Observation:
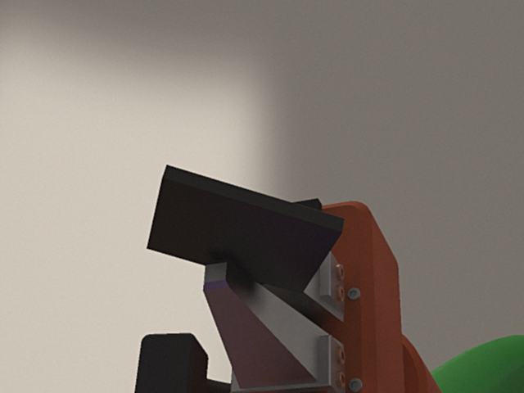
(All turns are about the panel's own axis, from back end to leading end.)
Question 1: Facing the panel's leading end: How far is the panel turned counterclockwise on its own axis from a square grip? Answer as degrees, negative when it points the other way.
-9

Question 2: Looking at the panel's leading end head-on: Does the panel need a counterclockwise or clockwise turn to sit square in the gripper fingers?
Counterclockwise

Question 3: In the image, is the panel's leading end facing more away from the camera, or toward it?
Toward
